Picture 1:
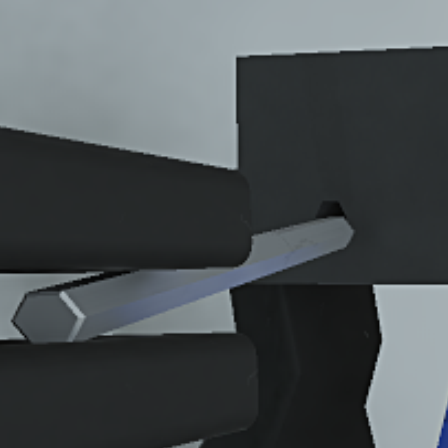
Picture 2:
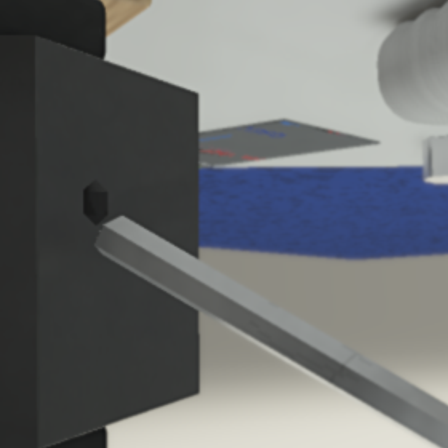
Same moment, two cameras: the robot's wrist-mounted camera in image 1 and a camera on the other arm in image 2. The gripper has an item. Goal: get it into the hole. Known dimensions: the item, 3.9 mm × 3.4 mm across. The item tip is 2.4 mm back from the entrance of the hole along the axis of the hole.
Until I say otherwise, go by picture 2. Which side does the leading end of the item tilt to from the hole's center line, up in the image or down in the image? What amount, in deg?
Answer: 28 degrees up
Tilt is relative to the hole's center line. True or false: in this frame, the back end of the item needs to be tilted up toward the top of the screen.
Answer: True
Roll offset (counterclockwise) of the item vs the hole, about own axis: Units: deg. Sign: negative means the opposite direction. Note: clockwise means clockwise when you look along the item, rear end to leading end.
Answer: 2
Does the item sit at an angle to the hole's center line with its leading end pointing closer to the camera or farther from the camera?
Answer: farther
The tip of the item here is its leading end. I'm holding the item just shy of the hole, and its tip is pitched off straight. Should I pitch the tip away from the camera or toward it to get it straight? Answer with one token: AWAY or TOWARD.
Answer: TOWARD
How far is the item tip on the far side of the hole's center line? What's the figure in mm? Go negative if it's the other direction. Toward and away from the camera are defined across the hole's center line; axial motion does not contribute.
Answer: -2.0
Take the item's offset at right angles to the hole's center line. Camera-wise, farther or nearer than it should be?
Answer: Nearer
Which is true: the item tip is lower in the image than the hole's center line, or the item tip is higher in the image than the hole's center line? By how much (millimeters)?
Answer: 2.8 mm lower
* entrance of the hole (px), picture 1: (330, 216)
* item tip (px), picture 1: (335, 232)
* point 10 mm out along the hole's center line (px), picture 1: (261, 212)
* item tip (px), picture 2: (110, 233)
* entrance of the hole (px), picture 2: (95, 202)
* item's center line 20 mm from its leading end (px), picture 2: (299, 344)
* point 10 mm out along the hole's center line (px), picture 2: (206, 202)
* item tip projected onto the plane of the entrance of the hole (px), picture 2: (83, 233)
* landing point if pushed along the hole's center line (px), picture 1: (351, 232)
